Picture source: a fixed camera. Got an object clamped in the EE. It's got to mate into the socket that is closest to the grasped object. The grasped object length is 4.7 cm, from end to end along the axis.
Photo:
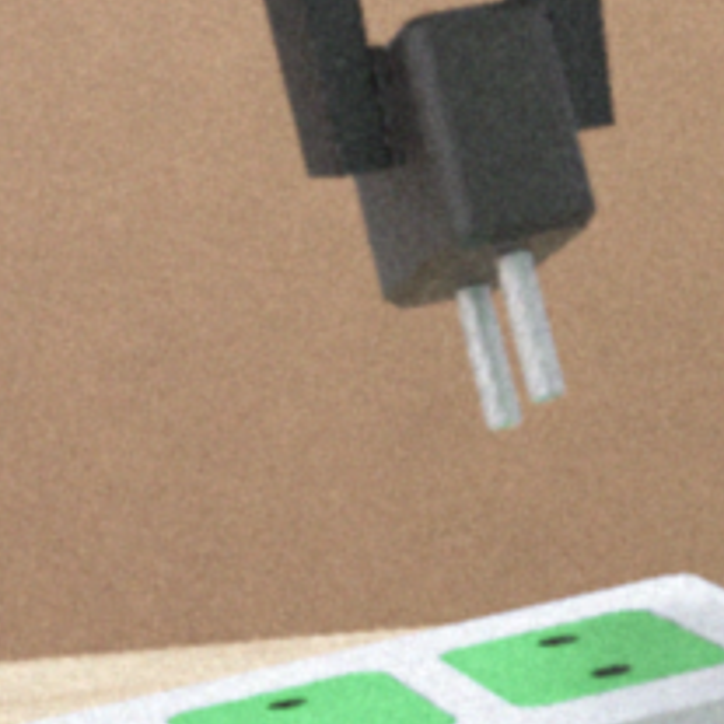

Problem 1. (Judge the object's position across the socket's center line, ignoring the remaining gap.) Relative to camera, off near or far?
Far
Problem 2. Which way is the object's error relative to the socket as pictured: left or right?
Left
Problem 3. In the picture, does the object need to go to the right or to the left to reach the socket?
It needs to go to the right.
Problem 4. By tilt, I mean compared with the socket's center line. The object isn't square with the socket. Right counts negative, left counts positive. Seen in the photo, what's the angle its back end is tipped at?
6°
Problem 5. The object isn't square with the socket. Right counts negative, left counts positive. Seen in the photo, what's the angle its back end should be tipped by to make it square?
-6°
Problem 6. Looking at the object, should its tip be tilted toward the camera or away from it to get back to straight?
away
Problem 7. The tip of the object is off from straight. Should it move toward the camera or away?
away
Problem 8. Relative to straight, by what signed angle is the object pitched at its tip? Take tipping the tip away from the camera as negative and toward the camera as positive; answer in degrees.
+18°
